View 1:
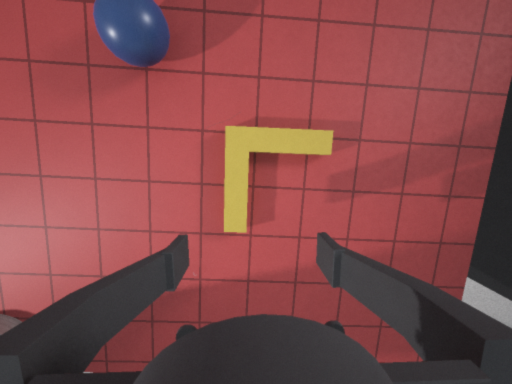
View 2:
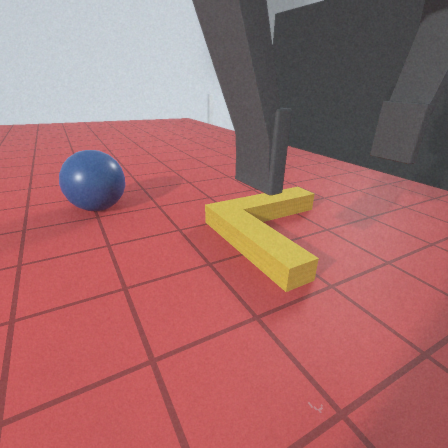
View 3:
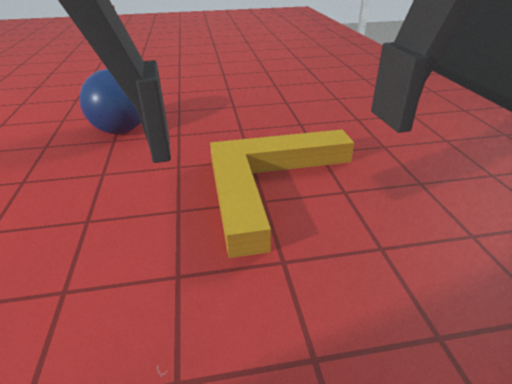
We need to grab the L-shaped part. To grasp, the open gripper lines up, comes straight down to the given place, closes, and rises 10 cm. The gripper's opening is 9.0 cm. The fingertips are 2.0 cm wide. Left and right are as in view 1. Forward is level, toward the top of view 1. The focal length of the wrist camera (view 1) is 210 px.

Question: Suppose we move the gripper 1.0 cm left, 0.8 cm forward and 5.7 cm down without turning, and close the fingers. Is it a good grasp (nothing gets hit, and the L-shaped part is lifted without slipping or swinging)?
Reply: Yes.

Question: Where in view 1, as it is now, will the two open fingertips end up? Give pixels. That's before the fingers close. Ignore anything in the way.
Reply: (194, 217) and (287, 216)

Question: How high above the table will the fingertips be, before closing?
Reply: 0.5 cm
